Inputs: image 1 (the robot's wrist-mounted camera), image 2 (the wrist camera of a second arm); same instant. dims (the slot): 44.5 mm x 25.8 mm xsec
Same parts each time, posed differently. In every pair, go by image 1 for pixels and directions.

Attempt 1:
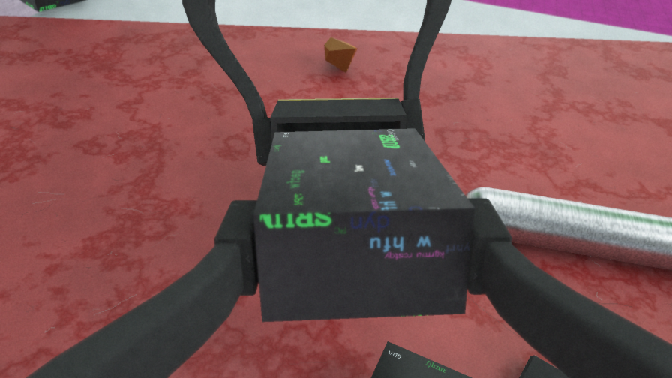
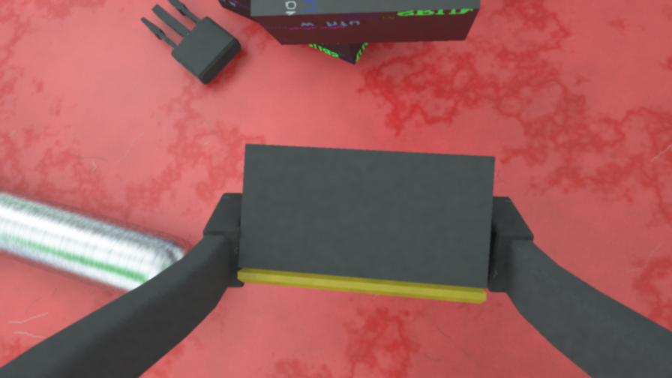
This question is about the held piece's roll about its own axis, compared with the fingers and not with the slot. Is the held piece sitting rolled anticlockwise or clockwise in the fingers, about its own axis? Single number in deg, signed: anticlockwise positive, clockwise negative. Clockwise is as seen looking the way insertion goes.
0.1

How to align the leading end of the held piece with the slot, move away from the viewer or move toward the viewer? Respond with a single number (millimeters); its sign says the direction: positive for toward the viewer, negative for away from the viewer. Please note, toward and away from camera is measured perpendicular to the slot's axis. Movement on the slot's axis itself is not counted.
-5.3

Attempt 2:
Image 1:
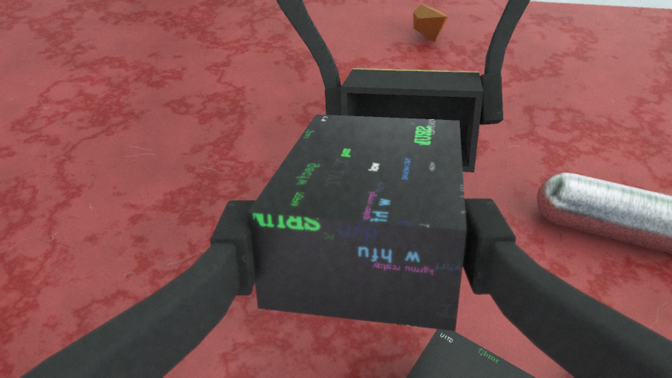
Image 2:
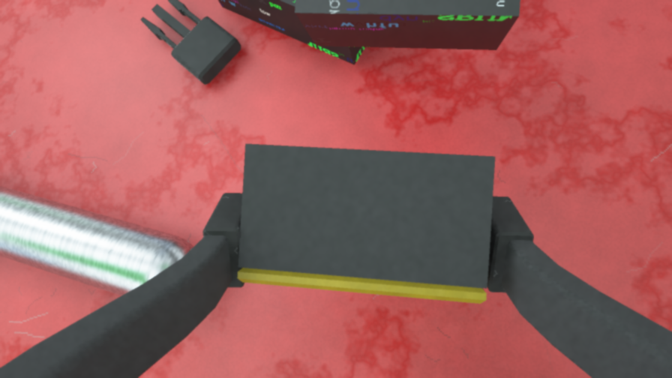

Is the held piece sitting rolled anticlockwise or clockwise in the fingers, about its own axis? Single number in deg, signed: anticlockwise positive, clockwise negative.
0.3

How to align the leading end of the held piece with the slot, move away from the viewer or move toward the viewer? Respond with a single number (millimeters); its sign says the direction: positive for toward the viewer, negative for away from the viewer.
-0.3

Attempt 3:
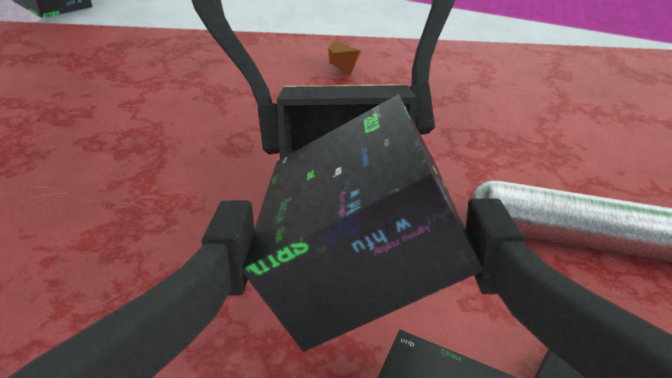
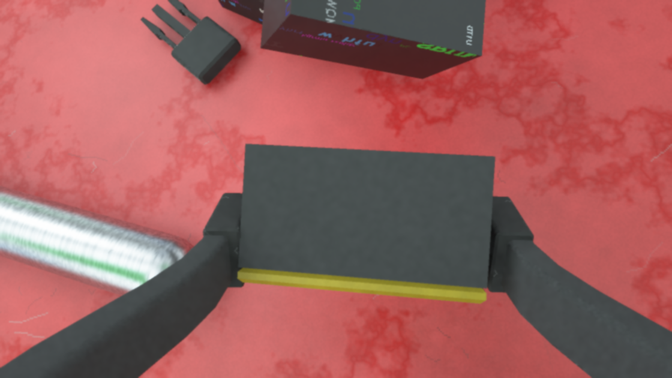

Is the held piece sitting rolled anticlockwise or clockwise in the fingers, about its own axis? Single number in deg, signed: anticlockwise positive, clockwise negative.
29.1

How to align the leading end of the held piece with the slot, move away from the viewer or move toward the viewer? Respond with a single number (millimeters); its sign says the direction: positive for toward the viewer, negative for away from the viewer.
0.8
